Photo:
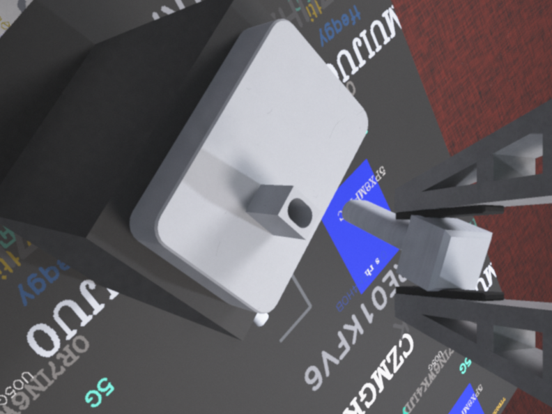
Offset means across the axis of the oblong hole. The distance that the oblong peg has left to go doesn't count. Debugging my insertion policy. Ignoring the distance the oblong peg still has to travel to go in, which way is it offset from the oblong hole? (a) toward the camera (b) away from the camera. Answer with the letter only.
a
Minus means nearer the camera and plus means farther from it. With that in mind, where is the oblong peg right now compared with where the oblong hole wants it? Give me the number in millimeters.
-1.1 mm
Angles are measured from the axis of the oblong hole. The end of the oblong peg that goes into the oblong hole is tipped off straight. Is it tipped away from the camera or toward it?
away
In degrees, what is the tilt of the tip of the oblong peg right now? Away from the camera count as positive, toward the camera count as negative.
+11°
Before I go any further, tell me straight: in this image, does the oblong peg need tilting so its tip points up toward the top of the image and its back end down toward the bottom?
No
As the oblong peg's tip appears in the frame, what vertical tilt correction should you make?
Tip tilted down
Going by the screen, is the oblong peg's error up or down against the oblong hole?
The error is up on the screen.
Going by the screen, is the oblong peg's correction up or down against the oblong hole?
The correction is down on the screen.
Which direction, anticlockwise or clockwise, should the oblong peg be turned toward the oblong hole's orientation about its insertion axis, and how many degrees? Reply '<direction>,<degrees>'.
clockwise,31
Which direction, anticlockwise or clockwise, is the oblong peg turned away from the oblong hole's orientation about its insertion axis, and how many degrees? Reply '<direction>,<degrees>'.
anticlockwise,31
